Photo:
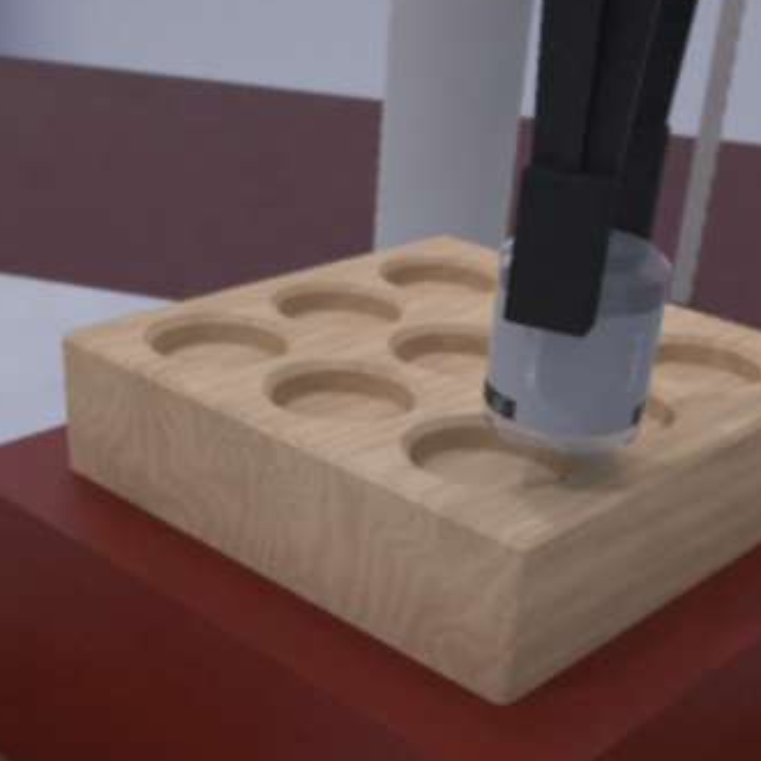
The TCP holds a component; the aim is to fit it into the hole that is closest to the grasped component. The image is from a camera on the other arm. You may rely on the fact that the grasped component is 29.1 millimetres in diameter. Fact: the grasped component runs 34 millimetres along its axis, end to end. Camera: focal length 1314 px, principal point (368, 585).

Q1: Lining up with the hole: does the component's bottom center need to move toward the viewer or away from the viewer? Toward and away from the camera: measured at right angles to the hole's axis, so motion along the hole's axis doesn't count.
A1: Away
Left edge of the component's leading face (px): (491, 417)
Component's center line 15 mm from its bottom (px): (571, 349)
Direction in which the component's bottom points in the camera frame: [-0.07, 0.84, 0.54]
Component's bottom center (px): (558, 425)
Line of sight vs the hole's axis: 66°
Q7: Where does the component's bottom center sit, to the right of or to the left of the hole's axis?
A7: Right
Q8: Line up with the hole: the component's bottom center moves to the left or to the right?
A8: Left
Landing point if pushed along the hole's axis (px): (553, 461)
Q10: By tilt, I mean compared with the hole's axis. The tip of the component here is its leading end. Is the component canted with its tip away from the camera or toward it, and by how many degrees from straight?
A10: Tip away from the camera, 2°
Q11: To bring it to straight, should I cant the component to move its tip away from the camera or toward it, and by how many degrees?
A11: Tip toward the camera, 2°
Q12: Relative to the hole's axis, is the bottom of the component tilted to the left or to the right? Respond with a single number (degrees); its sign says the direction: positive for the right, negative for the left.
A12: -1
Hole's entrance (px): (489, 449)
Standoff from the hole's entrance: 7.3 mm
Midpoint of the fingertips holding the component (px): (578, 289)
